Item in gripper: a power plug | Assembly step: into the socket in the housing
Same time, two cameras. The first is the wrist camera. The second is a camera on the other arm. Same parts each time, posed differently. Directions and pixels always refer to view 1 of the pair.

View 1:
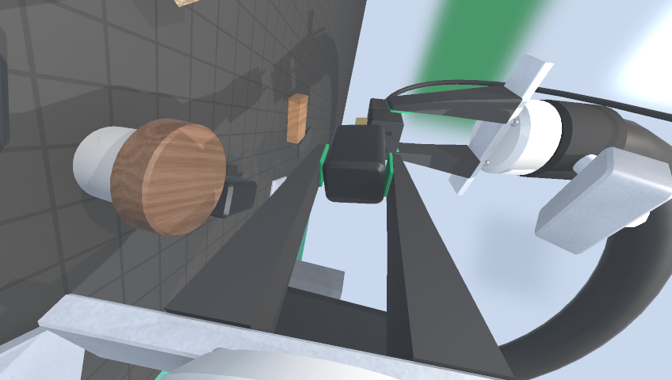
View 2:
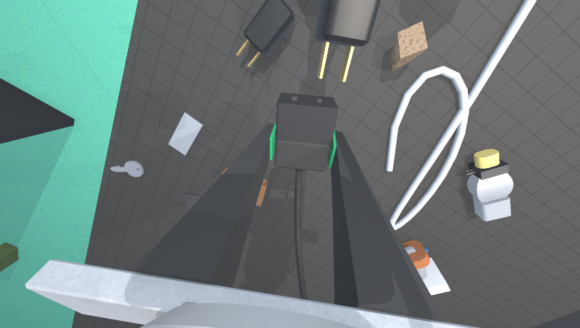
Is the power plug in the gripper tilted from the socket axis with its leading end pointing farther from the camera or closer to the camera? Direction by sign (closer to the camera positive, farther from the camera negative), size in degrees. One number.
-4

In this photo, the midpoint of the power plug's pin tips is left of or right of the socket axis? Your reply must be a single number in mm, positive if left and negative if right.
+12.7

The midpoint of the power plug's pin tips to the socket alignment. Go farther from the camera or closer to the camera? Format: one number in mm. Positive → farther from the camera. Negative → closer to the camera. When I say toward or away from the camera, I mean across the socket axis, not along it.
+14.9

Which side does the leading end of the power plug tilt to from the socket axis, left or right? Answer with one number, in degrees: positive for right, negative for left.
+3
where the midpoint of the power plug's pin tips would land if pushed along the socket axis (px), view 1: (362, 122)

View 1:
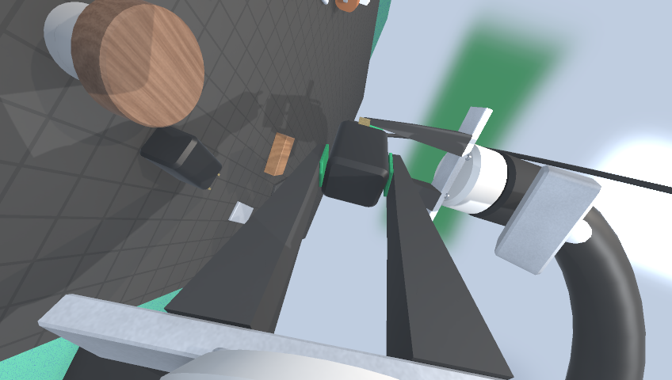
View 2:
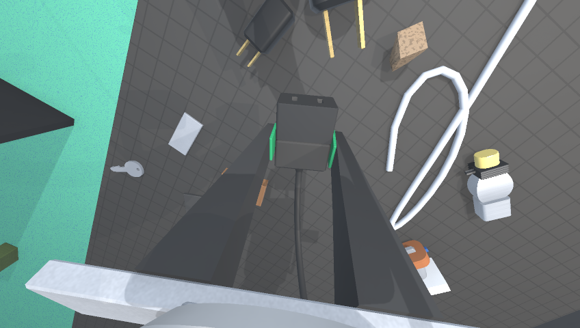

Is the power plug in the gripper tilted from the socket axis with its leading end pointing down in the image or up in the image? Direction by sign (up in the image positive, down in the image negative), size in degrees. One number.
+20

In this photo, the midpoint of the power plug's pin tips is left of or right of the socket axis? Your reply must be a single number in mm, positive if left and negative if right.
-4.4

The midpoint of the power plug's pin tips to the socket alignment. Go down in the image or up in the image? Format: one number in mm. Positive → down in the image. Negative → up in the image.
+13.5

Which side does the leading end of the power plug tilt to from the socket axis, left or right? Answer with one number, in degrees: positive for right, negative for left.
+3
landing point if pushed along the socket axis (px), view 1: (361, 125)
